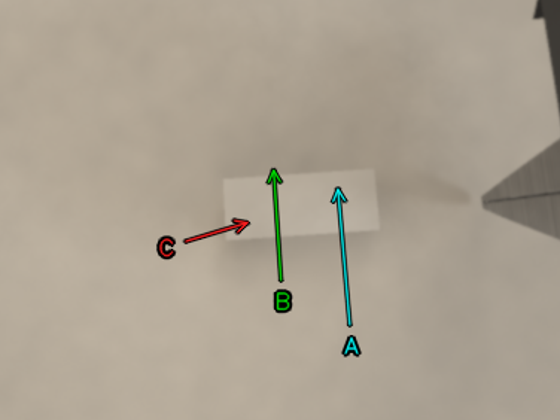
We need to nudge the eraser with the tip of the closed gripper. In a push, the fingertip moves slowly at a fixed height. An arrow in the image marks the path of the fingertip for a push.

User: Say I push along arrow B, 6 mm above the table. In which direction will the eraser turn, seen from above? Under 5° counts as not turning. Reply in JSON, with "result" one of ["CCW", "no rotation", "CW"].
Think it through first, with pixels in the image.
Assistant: The push goes from (281, 280) to (273, 170).
In the image, it goes mostly up.
The center of mass is at (300, 205).
The push's line passes left of the center of mass.
Pushing up, left of the center of mass, turns it clockwise.
Answer: {"result": "CW"}
